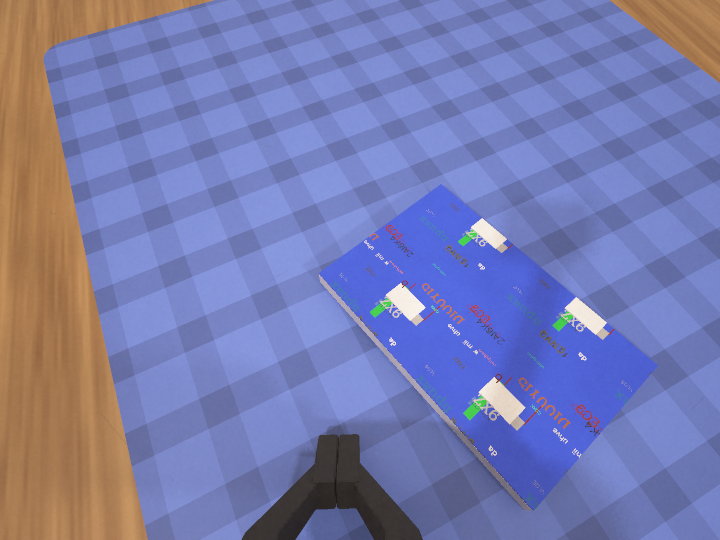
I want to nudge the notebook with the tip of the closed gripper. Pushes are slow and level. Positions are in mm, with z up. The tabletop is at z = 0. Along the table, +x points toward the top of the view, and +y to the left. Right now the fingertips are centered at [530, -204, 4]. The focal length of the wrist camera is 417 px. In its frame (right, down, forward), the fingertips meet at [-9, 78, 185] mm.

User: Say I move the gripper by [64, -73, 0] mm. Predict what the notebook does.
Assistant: It slides along with almost no turn.

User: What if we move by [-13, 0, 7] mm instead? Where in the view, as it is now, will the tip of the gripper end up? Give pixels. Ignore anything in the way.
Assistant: [337, 478]

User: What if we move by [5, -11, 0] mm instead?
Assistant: [364, 435]
